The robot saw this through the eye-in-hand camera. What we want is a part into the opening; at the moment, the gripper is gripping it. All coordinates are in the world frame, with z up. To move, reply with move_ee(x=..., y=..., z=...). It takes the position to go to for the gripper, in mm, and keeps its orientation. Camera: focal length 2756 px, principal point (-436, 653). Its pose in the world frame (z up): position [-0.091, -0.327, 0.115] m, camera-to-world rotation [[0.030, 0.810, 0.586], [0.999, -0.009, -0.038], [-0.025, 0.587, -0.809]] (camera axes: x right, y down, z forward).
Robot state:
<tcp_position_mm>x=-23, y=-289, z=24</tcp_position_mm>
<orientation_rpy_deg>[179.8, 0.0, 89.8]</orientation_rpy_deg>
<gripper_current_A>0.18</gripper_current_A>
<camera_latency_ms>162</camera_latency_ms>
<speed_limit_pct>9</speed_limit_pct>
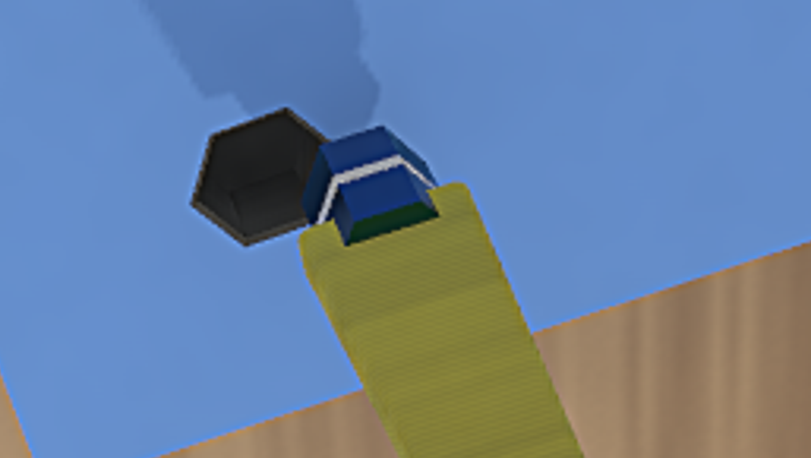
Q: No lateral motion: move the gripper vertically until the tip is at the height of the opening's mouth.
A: move_ee(x=-23, y=-289, z=20)

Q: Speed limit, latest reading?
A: 9%

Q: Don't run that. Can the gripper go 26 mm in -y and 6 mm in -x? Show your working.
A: Now at x=-23, y=-289, z=24
Move by x=-6, y=-26, z=0
x: -23 - 6 = -29
y: -289 - 26 = -315
z: 24 + 0 = 24
Answer: move_ee(x=-29, y=-315, z=24)
